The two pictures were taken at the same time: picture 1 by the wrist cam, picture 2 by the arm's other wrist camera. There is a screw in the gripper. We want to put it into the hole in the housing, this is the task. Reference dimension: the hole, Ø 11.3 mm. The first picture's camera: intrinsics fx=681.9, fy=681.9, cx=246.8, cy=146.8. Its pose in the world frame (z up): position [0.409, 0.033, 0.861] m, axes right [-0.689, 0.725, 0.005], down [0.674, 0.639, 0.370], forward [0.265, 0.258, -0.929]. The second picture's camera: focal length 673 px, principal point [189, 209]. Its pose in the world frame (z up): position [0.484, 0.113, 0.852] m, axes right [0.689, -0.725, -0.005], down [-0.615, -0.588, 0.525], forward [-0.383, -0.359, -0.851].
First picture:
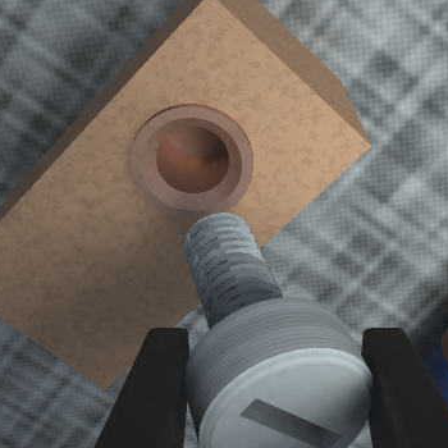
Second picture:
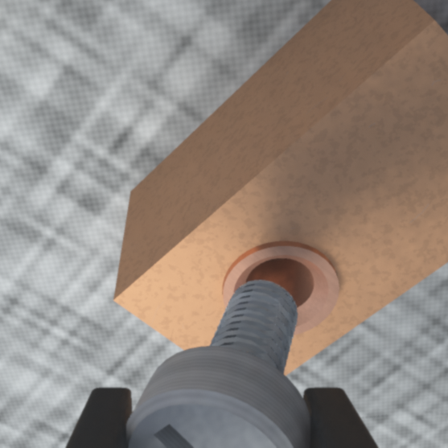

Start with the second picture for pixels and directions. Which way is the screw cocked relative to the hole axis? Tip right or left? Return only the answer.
Right
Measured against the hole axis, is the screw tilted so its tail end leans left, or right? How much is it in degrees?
Left, 14°
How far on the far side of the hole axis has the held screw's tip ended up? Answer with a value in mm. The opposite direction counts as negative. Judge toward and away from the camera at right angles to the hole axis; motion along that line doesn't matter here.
-7.1
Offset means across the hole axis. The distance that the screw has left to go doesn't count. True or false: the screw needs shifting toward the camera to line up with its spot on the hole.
False
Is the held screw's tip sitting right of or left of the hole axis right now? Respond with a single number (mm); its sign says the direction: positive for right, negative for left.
-2.9
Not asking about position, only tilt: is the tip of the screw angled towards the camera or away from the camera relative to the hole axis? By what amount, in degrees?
Away, 11°
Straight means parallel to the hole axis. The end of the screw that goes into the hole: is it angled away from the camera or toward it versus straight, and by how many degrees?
Away from the camera, 11°
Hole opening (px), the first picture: [191, 165]
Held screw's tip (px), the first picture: [217, 240]
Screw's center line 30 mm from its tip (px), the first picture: [287, 411]
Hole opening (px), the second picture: [280, 293]
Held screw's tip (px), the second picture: [263, 308]
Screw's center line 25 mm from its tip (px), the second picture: [222, 427]
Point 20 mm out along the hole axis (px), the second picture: [297, 386]
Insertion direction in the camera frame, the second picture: [0.00, -0.52, 0.85]
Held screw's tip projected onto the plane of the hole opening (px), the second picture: [257, 261]
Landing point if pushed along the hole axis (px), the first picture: [219, 203]
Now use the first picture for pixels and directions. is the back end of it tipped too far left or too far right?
right
